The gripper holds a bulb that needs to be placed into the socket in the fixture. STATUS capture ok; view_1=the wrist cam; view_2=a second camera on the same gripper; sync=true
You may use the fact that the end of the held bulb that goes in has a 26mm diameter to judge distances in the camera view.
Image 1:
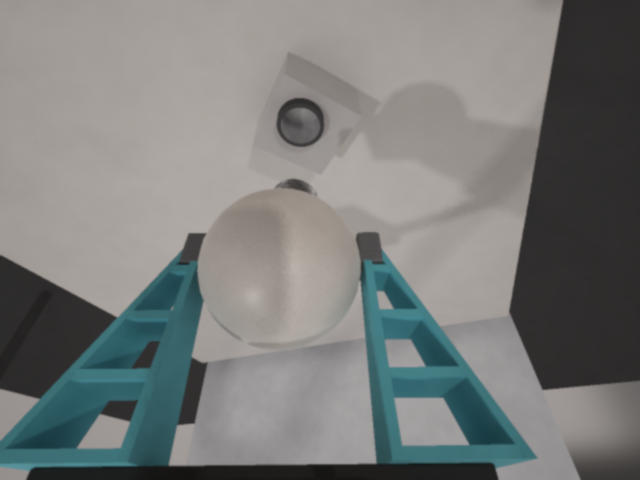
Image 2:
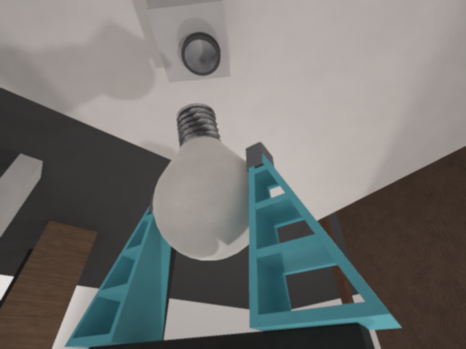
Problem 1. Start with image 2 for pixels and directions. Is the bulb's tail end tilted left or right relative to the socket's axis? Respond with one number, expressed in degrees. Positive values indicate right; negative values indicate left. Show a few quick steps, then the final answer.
Leading end at (195, 116)
50 mm back along its center line: (207, 185)
If it were straight, that would be at (186, 175)
The difference has a component of 23.4 px right
At about 1.88 px/mm, that's 23.4 / 1.88 = 12.4 mm
Its tail end leans asin(12.4 / 50) = 14° that way, so its leading end points left
So: +14

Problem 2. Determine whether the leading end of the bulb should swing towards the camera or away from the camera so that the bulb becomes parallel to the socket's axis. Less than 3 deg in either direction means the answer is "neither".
Away

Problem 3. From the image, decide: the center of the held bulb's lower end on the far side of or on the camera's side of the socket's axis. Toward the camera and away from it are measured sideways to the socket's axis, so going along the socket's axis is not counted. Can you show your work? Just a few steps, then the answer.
Image 2: leading end at (195, 116), socket at (200, 57)
Image 1: leading end at (294, 200), socket at (300, 126)
Let g be the gap along the axis, d the offset away from image 2's camera, and s the offset to the right in image 2
s ≈ 3.5 mm
In image 2 it looks 34.7 mm out along the axis: 0.41 g + 0.91 d - 0.02 s = 34.7
In image 1 it looks 37.4 mm out along the axis: 0.51 g - 0.62 d - 0.59 s = 37.4
Solving: g = 80.0 mm, d = 2.2 mm
So: Far side

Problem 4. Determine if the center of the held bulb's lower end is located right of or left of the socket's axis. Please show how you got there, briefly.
Leading end at (195, 116), socket at (200, 57)
Gap along the axis ≈ 80.3 mm
Pushed straight in, it lands at (204, 60)
Its miss has a component of 4.1 px right
Scale that way ≈ 1.18 px/mm
Offset = 4.1 / 1.18 = 3.5 mm
So: Right
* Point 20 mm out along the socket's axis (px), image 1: (299, 142)
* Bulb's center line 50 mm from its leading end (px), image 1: (284, 252)
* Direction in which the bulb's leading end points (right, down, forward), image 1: [0.01, -0.53, 0.85]
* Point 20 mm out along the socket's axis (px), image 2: (198, 67)
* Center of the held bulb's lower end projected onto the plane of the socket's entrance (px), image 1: (299, 121)
